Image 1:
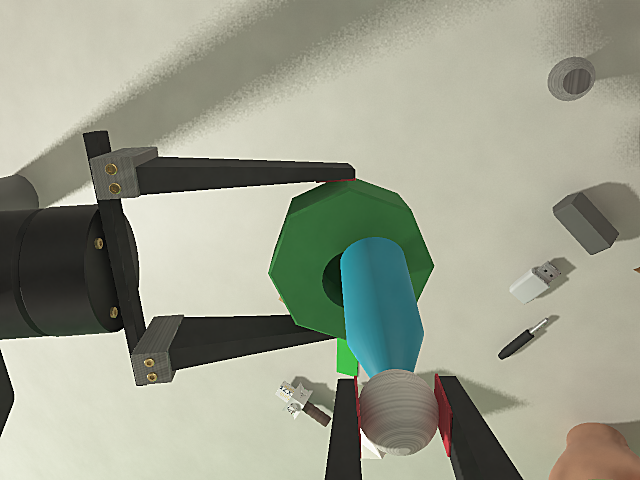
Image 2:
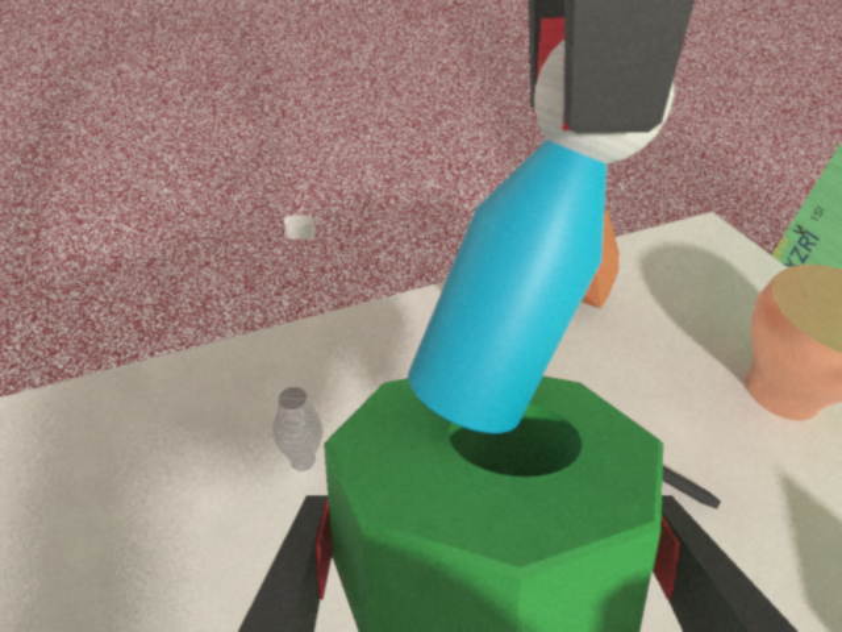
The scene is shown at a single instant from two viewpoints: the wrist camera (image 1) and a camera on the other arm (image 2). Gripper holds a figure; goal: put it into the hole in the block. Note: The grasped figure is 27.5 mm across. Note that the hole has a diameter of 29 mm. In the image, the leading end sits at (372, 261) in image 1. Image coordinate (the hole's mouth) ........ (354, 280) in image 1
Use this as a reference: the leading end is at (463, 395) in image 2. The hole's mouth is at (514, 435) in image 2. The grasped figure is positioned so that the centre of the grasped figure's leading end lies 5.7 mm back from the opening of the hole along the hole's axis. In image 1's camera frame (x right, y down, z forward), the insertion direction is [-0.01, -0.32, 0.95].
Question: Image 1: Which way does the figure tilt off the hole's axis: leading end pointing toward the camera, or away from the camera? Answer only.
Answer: Toward
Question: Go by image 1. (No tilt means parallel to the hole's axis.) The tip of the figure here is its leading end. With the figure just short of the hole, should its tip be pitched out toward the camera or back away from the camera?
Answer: Back away from the camera
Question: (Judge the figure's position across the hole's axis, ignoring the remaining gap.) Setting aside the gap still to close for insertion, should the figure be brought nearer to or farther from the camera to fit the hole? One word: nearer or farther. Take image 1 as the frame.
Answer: farther
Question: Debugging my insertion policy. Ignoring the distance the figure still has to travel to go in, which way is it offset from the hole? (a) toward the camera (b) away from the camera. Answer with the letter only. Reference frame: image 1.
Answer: a
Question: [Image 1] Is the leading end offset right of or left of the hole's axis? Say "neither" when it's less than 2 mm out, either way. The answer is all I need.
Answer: Right
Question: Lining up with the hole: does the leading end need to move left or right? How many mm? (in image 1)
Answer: Left, 10 mm
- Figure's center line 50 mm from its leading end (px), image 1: (389, 360)
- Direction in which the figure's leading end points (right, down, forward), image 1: [-0.02, -0.63, 0.78]
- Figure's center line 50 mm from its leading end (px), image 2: (558, 189)
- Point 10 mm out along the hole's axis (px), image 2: (517, 395)
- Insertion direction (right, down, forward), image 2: [0.00, 0.93, 0.38]
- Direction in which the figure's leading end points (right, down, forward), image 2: [-0.35, 0.87, 0.36]
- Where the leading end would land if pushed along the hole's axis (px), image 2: (462, 417)
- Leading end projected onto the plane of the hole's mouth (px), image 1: (370, 256)
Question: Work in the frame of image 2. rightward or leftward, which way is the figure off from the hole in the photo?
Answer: leftward
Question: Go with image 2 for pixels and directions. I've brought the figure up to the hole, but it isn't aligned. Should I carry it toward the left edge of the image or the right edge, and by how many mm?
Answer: The right edge, 12 mm
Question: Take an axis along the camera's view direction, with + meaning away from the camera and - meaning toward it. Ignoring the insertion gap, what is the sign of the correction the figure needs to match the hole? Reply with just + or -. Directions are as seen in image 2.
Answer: -
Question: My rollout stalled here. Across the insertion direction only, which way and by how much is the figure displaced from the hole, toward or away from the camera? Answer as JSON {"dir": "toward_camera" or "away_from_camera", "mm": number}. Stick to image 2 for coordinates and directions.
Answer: {"dir": "away_from_camera", "mm": 6}
